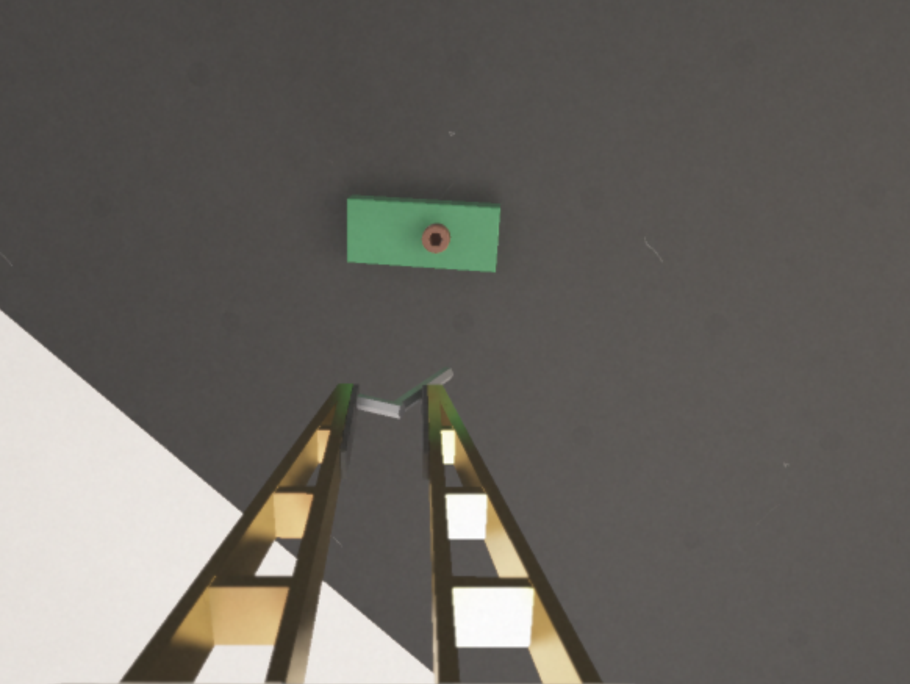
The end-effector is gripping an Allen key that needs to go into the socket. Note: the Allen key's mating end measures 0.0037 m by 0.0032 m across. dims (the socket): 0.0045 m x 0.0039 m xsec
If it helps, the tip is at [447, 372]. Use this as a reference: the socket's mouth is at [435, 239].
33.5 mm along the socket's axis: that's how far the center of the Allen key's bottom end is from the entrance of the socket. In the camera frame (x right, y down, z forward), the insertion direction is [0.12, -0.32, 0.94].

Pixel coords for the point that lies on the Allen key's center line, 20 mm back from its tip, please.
[414, 396]
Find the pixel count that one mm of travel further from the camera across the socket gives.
3.2
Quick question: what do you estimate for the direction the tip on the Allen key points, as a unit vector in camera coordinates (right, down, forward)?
[0.45, -0.25, 0.86]
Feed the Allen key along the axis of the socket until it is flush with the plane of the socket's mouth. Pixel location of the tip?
[457, 333]
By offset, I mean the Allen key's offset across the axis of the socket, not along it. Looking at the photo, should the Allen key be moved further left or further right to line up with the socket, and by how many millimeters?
Further left, 16.0 mm
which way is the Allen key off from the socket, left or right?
right
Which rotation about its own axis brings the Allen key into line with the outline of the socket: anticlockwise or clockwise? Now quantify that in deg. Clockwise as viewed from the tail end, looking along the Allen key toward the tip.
Can't tell exactly from this view: somewhere between 25° clockwise and 6° anticlockwise. I'd look again from closer, or from another side.
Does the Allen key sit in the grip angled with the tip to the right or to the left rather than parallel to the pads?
Right
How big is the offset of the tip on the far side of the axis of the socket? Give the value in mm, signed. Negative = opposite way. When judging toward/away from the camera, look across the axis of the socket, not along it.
26.6
